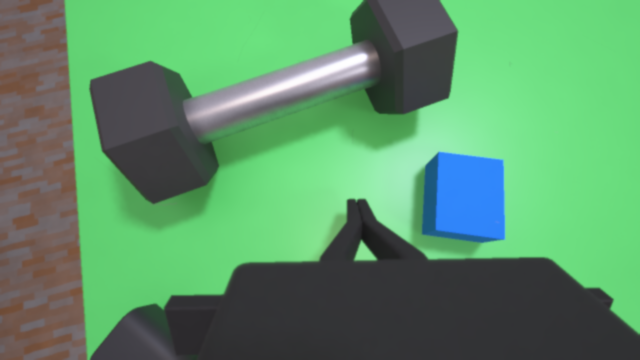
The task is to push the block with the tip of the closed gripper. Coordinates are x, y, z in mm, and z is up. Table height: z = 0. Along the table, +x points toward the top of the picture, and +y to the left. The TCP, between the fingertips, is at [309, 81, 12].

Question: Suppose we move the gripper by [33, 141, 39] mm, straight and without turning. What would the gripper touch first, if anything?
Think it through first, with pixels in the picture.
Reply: Path of the gripper's tip: [356, 209] to [46, 121]
Height above the table: 12 mm to 51 mm
After 73 mm, a finger hits the dumbbell at [210, 176].
Answer: The dumbbell
